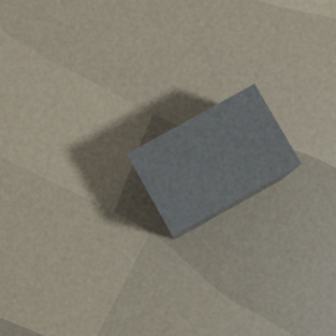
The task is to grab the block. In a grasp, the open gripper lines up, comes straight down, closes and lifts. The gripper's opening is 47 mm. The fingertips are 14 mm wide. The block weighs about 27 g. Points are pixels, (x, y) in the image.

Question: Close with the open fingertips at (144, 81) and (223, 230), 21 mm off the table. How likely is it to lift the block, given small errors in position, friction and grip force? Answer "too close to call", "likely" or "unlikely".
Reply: likely
